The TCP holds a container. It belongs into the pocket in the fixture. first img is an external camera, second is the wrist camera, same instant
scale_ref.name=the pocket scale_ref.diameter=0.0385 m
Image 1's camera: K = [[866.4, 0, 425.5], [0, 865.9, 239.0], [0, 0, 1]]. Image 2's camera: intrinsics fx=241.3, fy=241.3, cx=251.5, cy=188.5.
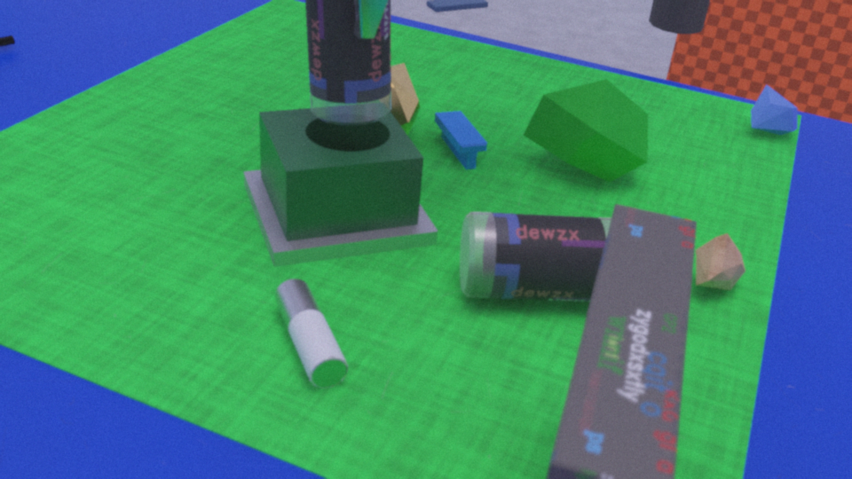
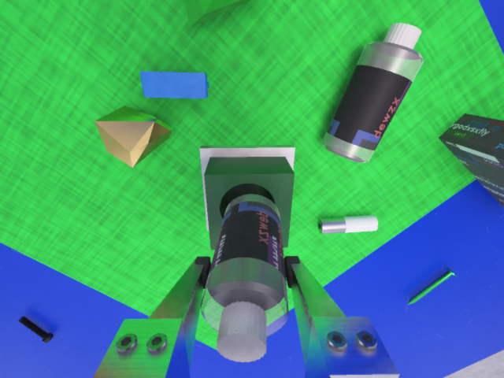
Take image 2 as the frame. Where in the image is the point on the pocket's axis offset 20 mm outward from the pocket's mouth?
(248, 225)
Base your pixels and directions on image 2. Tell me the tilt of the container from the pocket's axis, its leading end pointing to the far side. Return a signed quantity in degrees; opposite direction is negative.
-1
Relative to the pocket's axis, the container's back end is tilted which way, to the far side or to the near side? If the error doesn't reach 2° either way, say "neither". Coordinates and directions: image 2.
neither
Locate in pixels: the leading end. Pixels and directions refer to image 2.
(252, 216)
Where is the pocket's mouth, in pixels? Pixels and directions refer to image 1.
(348, 131)
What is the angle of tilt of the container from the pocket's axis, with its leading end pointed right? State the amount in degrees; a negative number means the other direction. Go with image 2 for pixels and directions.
6
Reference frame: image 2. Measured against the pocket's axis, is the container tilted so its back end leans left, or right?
Left
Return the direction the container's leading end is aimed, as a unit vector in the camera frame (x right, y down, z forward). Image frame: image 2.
[0.05, -0.47, 0.88]
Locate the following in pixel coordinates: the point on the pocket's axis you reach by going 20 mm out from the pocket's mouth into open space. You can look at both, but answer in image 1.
(349, 91)
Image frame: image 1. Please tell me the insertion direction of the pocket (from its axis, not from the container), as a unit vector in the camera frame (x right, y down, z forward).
[-0.08, 0.83, 0.55]
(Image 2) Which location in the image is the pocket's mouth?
(247, 208)
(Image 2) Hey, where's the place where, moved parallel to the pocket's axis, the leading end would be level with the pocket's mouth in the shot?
(251, 208)
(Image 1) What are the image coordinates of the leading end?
(351, 112)
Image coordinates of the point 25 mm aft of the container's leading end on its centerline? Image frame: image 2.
(250, 242)
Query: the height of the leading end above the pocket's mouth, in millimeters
10.8
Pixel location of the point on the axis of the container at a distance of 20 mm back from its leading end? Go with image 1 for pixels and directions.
(350, 68)
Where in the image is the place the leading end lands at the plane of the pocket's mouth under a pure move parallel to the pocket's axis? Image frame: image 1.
(350, 134)
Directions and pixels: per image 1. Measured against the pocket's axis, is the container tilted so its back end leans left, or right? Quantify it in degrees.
3° left
